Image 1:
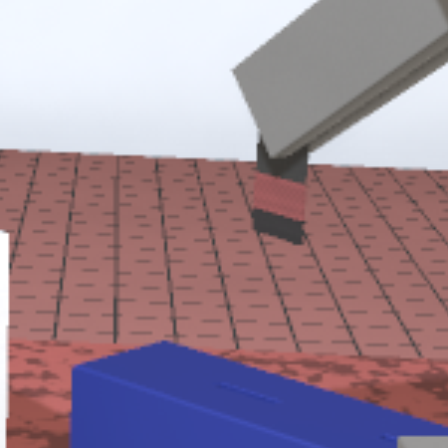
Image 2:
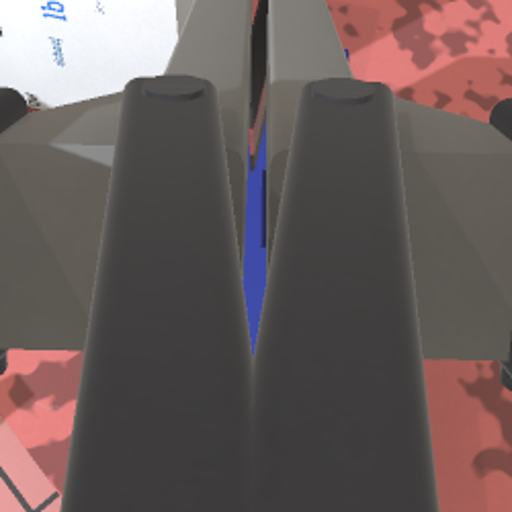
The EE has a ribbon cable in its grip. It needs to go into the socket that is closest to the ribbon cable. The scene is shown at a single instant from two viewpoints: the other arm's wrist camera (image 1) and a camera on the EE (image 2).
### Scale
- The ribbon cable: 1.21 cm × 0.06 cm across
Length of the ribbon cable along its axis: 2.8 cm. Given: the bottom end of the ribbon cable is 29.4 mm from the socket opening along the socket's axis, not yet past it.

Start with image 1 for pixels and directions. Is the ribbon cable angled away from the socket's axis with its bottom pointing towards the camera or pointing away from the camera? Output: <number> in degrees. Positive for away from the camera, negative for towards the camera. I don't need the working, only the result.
1

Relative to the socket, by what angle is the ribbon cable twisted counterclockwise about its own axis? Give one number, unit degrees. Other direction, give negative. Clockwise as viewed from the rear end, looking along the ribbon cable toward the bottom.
-10

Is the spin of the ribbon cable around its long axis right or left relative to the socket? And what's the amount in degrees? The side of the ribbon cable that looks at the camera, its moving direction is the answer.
Left, 10°

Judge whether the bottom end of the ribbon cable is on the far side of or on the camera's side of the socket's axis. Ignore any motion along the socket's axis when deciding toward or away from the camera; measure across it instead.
Camera's side

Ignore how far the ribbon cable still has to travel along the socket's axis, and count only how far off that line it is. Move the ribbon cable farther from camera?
Yes

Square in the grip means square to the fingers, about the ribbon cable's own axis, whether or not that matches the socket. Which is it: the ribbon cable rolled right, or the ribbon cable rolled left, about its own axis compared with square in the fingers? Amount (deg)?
Left, 10°

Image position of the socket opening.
(247, 392)

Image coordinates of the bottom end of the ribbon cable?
(276, 237)

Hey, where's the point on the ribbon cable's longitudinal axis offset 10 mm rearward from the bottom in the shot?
(280, 177)

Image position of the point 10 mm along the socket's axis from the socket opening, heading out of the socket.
(251, 339)

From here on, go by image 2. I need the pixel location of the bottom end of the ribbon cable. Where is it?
(261, 132)

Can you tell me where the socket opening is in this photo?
(269, 206)

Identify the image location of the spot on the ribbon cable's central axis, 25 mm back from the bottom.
(260, 16)

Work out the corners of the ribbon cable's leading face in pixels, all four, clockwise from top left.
(267, 95), (271, 96), (254, 171), (249, 170)

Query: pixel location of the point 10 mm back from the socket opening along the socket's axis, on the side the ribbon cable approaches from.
(270, 174)

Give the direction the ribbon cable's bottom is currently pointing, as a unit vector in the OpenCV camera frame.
[0.01, 0.60, 0.80]

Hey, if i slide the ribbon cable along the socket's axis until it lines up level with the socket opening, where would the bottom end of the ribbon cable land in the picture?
(258, 234)

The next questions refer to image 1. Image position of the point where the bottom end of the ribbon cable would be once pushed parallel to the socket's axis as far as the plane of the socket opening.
(262, 401)
